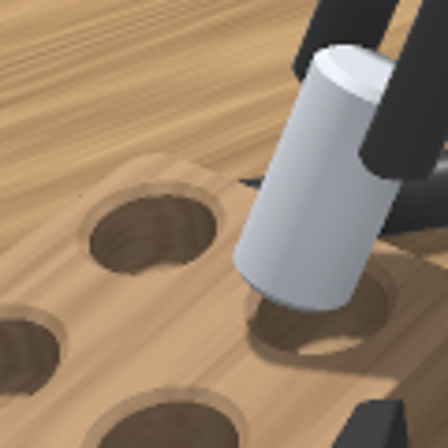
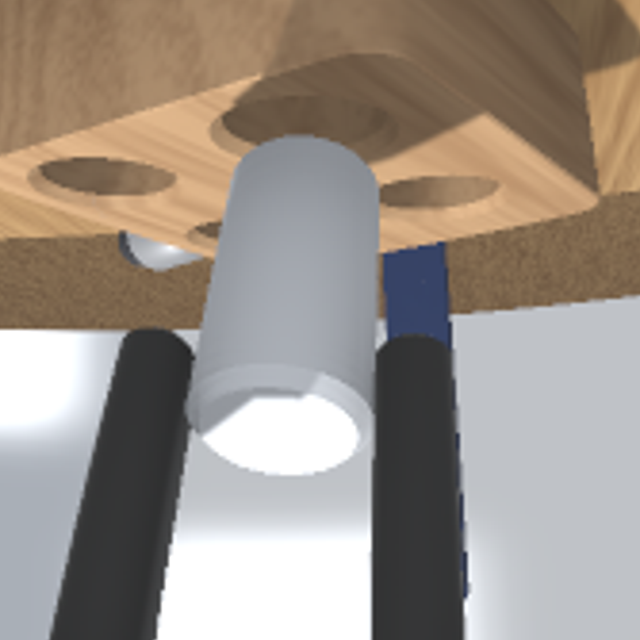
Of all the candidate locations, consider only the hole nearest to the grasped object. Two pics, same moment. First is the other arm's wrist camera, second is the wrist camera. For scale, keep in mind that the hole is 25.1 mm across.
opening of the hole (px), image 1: [321, 301]
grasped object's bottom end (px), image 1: [289, 283]
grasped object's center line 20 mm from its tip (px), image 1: [327, 193]
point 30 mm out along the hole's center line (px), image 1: [300, 179]
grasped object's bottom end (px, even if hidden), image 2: [305, 186]
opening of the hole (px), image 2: [304, 134]
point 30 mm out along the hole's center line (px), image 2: [308, 329]
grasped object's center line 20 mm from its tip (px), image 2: [294, 280]
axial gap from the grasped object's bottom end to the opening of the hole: 6.7 mm
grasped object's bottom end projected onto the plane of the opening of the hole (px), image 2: [304, 146]
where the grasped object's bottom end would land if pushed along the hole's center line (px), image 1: [294, 309]

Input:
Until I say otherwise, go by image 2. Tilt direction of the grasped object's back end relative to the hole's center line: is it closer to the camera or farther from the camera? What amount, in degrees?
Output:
31° closer

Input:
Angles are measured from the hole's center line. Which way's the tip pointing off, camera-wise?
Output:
Away from the camera.

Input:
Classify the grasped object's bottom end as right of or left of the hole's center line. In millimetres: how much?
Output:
0.1 mm right

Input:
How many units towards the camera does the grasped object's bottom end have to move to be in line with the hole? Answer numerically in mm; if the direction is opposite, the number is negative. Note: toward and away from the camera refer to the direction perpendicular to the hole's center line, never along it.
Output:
5.3

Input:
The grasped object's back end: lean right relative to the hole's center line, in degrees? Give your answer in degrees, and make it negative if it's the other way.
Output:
-5

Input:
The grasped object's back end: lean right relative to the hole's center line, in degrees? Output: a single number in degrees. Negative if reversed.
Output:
-5

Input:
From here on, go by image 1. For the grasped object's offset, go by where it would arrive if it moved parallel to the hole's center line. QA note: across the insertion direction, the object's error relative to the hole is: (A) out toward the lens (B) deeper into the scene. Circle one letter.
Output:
A

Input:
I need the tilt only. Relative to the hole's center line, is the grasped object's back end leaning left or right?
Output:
right

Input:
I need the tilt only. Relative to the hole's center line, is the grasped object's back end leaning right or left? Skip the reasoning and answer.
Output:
right

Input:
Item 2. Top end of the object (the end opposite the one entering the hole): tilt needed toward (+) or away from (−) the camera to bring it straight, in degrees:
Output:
11°

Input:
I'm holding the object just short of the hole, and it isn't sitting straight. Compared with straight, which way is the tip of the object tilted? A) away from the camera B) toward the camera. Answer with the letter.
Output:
B
